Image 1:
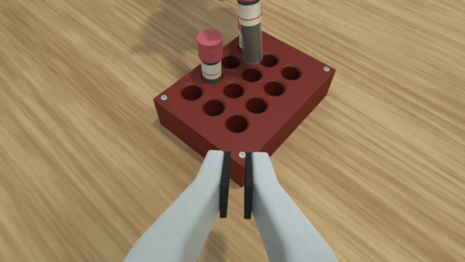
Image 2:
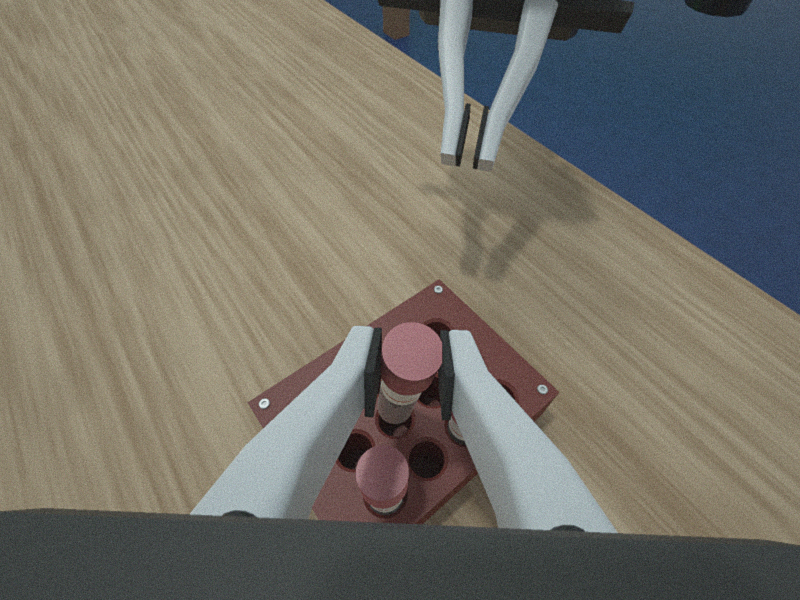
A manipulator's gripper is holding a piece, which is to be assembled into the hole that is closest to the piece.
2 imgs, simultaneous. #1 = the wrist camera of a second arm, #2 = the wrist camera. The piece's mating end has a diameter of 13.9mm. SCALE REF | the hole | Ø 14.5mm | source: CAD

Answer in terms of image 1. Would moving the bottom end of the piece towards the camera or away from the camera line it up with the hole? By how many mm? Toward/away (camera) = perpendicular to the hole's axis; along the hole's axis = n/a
0.0 mm
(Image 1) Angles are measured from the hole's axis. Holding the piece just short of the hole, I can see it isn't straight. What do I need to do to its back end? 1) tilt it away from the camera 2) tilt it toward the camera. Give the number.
2
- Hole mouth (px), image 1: [251, 73]
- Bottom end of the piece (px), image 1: [252, 59]
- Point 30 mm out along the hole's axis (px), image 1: [254, 40]
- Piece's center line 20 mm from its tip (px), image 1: [251, 34]
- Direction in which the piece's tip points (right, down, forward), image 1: [0.10, 0.65, 0.75]
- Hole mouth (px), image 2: [395, 418]
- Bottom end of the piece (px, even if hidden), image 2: [394, 406]
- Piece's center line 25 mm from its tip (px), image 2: [400, 388]
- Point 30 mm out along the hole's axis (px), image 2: [394, 390]
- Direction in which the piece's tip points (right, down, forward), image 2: [-0.11, 0.47, 0.88]
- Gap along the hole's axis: 13.7 mm
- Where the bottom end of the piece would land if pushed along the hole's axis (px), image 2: [395, 418]
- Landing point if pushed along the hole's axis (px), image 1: [251, 73]
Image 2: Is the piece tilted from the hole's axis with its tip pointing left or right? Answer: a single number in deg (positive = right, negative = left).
-5
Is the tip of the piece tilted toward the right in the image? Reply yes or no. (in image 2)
no
